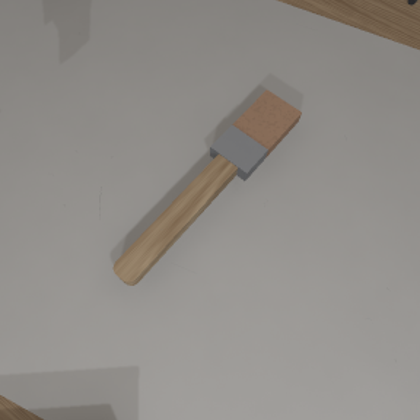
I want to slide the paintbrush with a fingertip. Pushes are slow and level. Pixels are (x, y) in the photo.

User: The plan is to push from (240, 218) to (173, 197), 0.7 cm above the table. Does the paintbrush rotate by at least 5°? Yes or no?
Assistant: Yes
